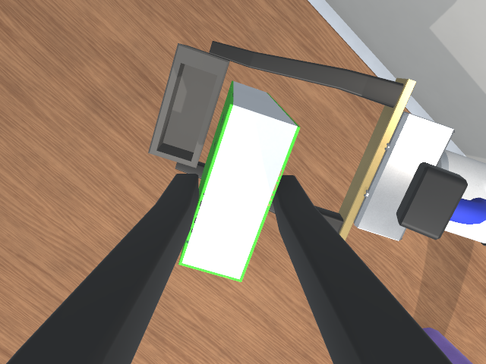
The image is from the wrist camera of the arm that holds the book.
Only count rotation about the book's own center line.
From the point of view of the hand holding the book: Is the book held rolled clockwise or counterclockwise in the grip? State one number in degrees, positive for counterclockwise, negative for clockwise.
-17

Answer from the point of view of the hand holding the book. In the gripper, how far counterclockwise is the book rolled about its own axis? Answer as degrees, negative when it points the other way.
-17
